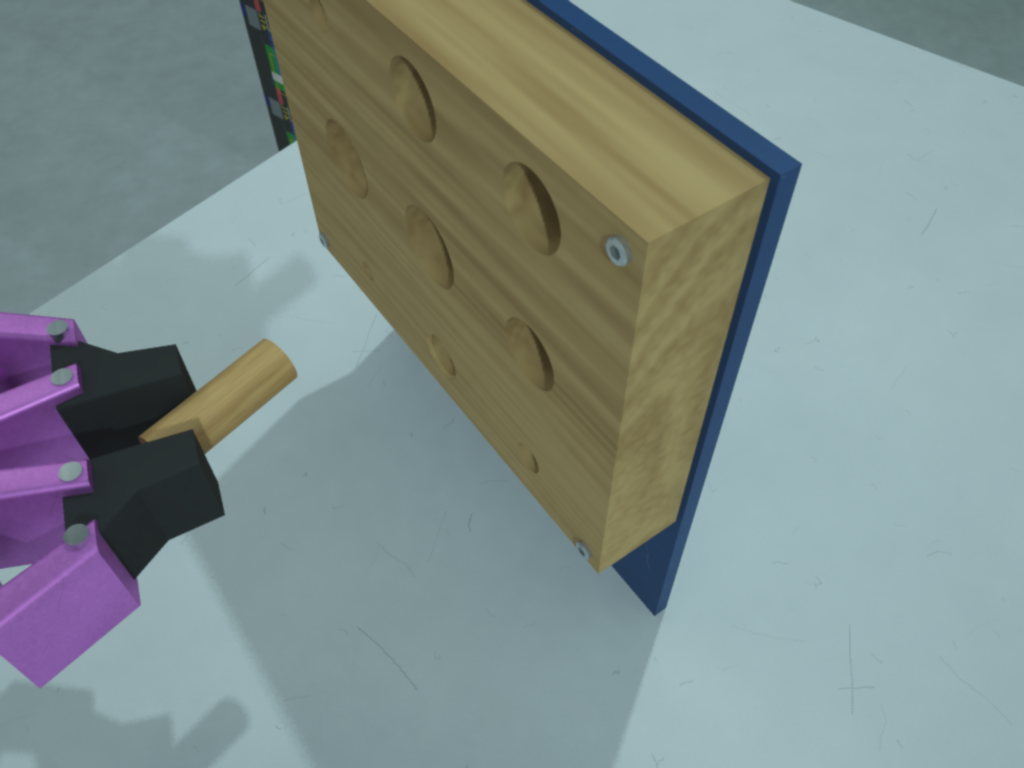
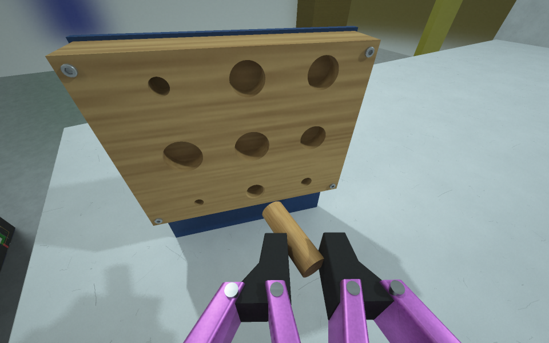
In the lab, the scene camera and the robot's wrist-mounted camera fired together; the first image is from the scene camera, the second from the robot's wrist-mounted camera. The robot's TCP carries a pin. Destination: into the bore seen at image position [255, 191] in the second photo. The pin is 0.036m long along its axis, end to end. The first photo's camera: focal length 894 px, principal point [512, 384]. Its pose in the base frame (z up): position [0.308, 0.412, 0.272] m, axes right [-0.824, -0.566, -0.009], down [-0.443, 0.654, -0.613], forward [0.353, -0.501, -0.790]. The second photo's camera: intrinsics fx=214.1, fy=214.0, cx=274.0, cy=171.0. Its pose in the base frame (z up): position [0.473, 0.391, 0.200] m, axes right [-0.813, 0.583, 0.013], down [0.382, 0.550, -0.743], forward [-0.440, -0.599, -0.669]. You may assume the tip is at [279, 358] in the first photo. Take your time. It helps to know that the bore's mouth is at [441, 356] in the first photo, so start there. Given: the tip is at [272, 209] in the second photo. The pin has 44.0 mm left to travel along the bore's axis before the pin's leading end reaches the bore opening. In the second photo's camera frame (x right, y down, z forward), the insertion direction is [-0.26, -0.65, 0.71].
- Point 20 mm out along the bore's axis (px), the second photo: [261, 211]
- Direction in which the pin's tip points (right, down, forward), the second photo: [-0.51, -0.59, 0.62]
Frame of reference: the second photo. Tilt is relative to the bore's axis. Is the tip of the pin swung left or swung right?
It's swung left.
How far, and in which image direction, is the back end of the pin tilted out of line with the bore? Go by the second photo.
15° to the right
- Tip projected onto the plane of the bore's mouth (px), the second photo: [255, 159]
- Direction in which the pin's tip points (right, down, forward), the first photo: [0.63, -0.62, 0.46]
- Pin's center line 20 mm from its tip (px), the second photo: [293, 239]
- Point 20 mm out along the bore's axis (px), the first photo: [380, 389]
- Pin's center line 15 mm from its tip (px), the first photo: [230, 398]
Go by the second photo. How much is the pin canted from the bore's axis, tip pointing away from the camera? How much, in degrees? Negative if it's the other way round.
-3
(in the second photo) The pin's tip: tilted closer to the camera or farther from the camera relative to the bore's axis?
Closer
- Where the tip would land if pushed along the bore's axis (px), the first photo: [435, 281]
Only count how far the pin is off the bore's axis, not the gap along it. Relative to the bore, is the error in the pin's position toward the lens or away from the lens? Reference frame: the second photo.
Toward the lens
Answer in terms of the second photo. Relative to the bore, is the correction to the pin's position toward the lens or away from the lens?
Away from the lens
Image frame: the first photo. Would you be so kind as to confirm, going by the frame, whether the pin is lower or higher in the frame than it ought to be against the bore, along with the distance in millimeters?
Higher, 18.6 mm
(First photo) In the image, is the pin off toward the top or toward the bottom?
Top
